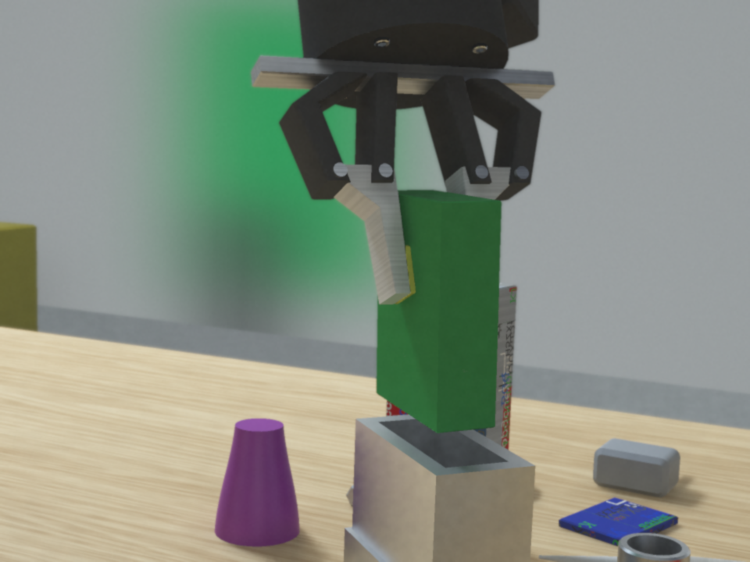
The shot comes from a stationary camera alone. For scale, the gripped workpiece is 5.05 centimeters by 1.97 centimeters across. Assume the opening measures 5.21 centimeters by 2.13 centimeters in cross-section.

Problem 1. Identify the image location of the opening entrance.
[439, 440]

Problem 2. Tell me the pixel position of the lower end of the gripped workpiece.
[432, 410]

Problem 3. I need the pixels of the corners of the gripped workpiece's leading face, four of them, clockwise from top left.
[377, 394], [428, 390], [493, 427], [437, 433]

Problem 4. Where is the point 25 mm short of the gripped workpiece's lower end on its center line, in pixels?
[433, 334]

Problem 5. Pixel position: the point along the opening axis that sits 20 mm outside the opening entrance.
[442, 379]

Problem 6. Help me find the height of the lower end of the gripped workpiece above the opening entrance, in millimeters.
8.0

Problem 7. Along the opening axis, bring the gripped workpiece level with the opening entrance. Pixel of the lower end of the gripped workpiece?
[431, 434]

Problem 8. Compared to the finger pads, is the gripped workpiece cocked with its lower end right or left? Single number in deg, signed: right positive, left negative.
1

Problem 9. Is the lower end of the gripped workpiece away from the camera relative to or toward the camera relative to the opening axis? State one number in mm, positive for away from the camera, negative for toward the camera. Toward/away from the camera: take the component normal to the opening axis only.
7.2

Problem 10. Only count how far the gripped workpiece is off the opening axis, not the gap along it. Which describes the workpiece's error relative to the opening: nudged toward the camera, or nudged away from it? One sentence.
It's nudged away from the camera.

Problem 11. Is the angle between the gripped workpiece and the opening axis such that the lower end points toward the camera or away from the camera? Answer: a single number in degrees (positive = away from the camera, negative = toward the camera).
0

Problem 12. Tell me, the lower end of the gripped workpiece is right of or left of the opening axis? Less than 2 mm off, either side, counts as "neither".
Left

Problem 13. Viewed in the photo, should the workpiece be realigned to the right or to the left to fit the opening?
Right

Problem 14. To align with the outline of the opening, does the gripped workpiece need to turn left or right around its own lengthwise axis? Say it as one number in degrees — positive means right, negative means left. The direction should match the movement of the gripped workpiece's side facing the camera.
1
